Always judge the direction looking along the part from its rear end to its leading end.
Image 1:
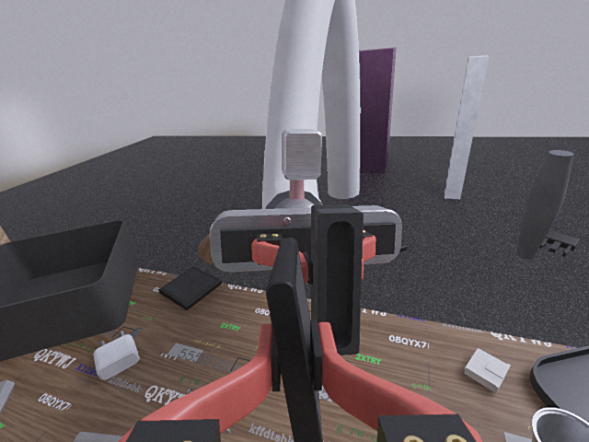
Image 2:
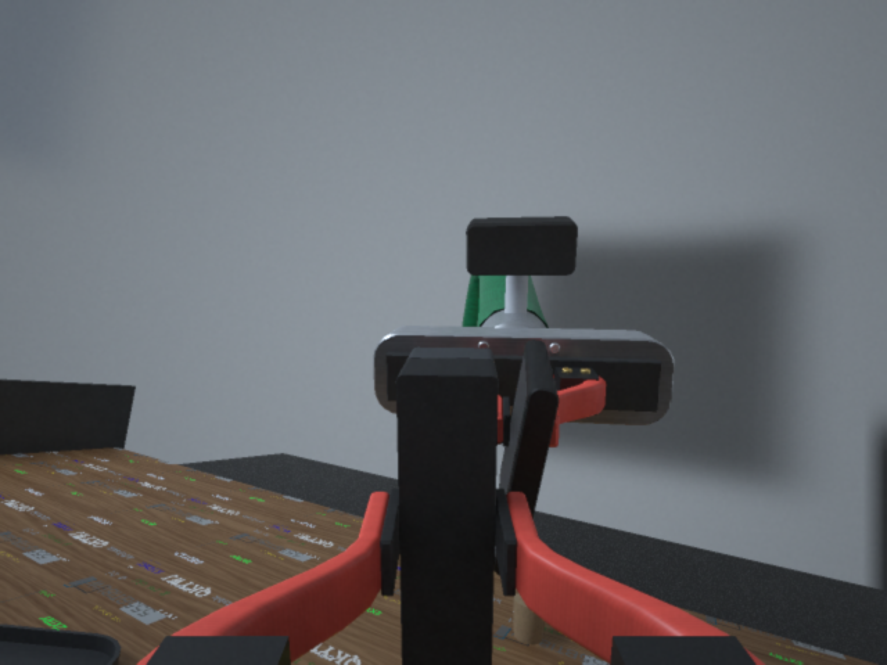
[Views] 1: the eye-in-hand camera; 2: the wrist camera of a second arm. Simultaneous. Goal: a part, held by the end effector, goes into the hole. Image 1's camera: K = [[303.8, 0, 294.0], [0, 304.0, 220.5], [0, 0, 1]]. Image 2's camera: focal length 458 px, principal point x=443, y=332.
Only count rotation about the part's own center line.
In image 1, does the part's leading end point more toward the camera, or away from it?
away

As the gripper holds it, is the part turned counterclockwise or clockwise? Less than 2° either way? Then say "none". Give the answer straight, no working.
counterclockwise
